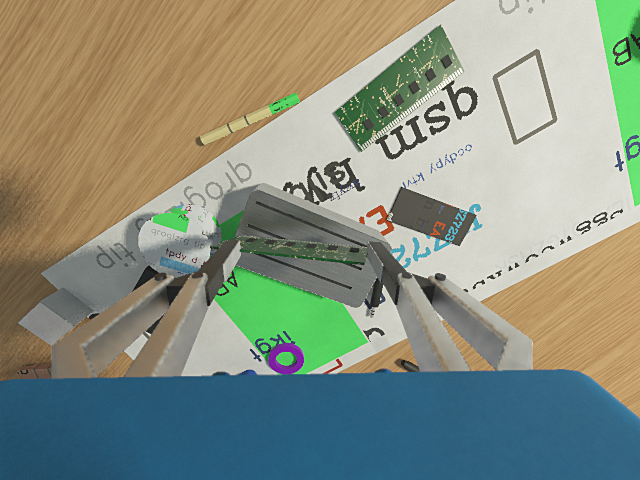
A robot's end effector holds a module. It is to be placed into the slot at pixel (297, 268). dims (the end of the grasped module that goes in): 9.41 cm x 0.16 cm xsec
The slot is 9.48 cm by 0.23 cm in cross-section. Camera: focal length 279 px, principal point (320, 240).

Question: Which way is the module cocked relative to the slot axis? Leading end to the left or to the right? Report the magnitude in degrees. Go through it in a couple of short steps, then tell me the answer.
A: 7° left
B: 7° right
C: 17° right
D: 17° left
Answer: Leading end at (301, 241)
30 mm back along its center line: (286, 252)
If it were straight, that would be at (300, 258)
The difference has a component of 14.8 px to the left
At about 1.67 px/mm, that's 14.8 / 1.67 = 8.9 mm
Its tail end leans asin(8.9 / 30) = 17° that way, so its leading end points to the right
Answer: C
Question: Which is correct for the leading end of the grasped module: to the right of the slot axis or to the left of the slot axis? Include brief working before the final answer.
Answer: Leading end at (301, 241), slot at (297, 268)
Gap along the axis ≈ 15.8 mm
Pushed straight in, it lands at (301, 234)
Its miss has a component of 2.2 px to the right
Scale that way ≈ 1.3 px/mm
Offset = 2.2 / 1.3 = 1.7 mm
Answer: Right
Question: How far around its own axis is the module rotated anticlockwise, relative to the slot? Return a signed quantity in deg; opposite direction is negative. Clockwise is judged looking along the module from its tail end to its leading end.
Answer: +22
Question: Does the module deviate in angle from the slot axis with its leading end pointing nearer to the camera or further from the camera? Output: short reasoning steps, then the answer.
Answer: Leading end at (301, 241)
30 mm back along its center line: (286, 252)
If it were straight, that would be at (300, 258)
The difference has a component of 4.6 px nearer to the camera
At about 1.54 px/mm, that's 4.6 / 1.54 = 3.0 mm
Its tail end leans asin(3.0 / 30) = 6° that way, so its leading end points further from the camera
Answer: Further
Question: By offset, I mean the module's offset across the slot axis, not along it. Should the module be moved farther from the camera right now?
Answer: Yes
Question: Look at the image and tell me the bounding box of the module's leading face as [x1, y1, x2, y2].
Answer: [243, 235, 365, 249]
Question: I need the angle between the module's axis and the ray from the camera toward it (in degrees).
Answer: 22°
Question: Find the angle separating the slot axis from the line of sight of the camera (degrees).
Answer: 25°
